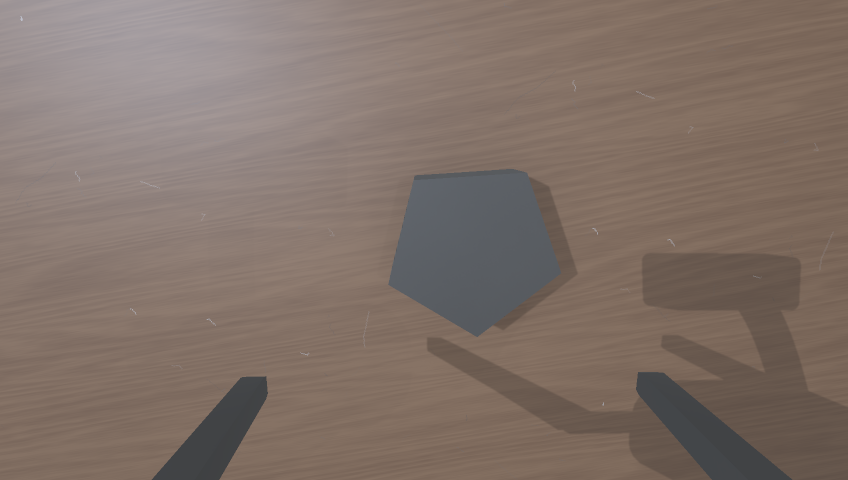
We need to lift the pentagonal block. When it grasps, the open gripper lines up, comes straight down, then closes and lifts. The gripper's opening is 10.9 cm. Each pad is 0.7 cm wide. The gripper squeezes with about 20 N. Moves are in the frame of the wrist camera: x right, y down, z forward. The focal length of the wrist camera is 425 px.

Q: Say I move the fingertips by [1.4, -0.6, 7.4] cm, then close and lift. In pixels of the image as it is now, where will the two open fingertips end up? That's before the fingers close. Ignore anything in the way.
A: [354, 318] and [587, 316]

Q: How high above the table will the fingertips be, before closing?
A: 1.5 cm

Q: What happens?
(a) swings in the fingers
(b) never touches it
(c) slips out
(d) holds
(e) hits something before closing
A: c

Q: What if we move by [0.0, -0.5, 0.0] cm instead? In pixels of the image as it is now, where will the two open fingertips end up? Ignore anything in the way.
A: [267, 367] and [636, 363]

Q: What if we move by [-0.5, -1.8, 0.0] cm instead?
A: [249, 322] and [619, 318]

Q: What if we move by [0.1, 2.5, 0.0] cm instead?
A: [271, 470] and [640, 465]
